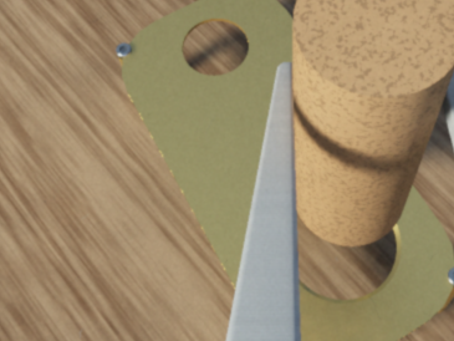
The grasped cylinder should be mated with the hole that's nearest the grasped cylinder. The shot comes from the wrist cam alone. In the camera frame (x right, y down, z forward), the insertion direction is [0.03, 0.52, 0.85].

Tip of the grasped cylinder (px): (348, 190)
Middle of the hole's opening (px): (341, 242)
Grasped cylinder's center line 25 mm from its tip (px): (356, 149)
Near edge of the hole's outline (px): (331, 297)
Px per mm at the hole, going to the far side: 3.4
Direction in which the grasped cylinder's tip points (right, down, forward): [0.03, 0.52, 0.85]
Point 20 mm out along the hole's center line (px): (345, 219)
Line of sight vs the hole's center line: 17 degrees
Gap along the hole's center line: 36 mm
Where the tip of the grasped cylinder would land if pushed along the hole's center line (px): (341, 235)
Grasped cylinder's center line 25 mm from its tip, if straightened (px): (355, 149)
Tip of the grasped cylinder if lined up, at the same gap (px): (349, 197)
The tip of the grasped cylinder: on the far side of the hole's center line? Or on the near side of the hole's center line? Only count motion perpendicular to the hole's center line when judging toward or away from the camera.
Far side
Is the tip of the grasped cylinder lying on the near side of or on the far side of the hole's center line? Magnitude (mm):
2 mm to the far side
